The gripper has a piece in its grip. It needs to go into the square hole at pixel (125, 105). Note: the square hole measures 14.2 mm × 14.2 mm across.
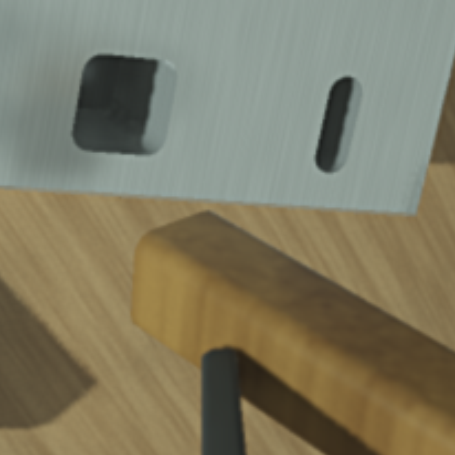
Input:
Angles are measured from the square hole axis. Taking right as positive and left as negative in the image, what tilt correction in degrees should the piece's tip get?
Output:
21°
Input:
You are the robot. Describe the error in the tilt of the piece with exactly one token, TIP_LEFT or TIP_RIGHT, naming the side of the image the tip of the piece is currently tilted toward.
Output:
TIP_LEFT
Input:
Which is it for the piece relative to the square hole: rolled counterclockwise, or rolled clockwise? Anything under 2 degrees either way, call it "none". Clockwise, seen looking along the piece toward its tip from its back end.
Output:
Counterclockwise
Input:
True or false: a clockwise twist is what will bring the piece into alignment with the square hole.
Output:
True
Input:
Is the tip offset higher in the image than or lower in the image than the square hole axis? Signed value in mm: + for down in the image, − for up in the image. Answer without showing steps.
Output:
+13.1
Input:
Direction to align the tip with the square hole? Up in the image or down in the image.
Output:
Up
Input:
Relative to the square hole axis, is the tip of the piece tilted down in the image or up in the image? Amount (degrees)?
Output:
8 degrees up
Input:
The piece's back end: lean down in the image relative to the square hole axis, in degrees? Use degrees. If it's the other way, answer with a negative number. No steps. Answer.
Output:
+8
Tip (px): (174, 268)
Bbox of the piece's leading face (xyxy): [129, 205, 218, 332]
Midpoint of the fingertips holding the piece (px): (373, 360)
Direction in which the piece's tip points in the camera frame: [-0.65, -0.38, 0.65]
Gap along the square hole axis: 27.7 mm
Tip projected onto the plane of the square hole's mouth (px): (107, 195)
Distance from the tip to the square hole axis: 13.4 mm
